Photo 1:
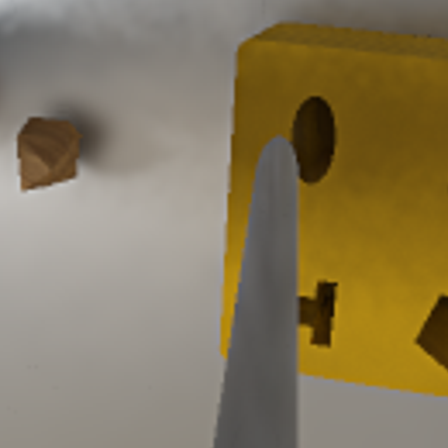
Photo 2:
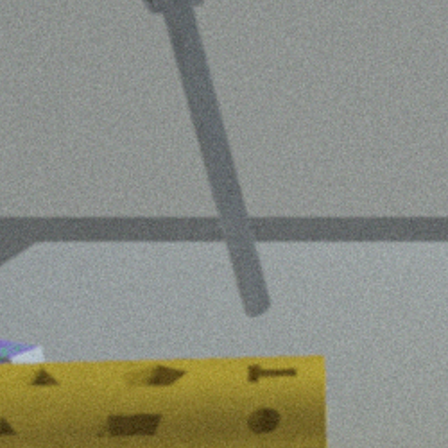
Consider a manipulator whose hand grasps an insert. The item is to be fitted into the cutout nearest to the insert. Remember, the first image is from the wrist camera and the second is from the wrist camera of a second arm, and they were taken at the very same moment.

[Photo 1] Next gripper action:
Swing the insert's tail end 12° left, pivoting on its tip. Move the insert 2 mm down in the image. Then guide it straight in.

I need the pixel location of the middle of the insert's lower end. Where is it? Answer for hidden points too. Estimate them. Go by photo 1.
(276, 183)

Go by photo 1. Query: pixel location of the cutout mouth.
(312, 140)

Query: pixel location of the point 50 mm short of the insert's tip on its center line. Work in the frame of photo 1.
(267, 299)

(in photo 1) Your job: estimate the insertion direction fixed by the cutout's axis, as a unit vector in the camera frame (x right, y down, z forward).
[0.25, -0.20, 0.95]

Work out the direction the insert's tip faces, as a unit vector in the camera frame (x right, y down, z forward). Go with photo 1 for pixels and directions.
[0.05, -0.22, 0.97]

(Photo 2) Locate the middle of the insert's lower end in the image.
(258, 308)

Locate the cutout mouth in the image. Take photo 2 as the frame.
(264, 420)

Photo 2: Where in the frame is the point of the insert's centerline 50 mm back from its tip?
(217, 156)

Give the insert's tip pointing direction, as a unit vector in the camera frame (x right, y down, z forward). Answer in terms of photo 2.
[0.19, 0.93, 0.31]

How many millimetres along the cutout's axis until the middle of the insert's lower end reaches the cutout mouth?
40 mm

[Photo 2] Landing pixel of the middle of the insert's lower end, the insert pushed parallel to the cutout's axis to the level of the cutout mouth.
(263, 422)

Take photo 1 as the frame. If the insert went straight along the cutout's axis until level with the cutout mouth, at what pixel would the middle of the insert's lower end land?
(313, 134)

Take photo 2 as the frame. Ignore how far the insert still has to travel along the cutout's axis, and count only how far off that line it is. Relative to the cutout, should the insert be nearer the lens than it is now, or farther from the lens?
Farther
